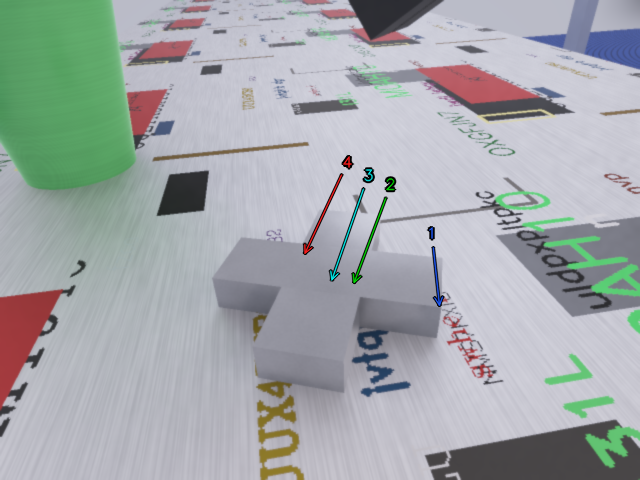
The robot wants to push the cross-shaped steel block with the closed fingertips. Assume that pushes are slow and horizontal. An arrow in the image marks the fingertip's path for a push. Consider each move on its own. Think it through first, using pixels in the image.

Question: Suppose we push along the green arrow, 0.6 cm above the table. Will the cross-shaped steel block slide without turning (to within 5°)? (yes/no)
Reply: Center of mass: (329, 282)
Path: (385, 198) to (354, 282)
Looking along the push, its line passes 0.8 cm left of the center of mass.
Pushing on the left turns it clockwise.
Answer: no

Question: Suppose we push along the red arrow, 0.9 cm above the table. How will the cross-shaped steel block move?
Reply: Center of mass: (329, 282)
Path: (341, 174) to (305, 253)
Looking along the push, its line passes 1.2 cm right of the center of mass.
Pushing on the right turns it counterclockwise.
Answer: It slides, and turns counterclockwise by about 20° (seen from above).
